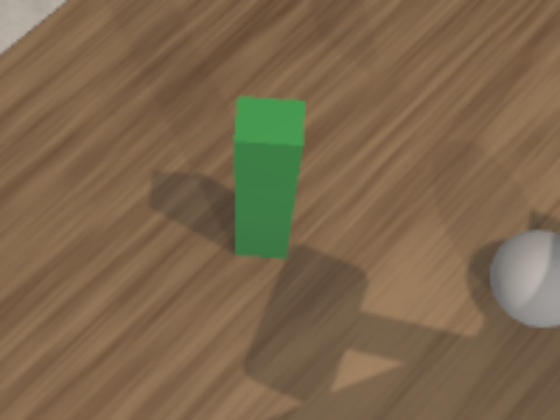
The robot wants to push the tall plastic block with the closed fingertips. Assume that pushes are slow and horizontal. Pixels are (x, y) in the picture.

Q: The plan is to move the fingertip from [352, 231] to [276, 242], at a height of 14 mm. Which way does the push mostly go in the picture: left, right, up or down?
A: left

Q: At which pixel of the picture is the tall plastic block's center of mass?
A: [265, 189]

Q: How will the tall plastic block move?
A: It slides, and turns clockwise by about 25° (seen from above).
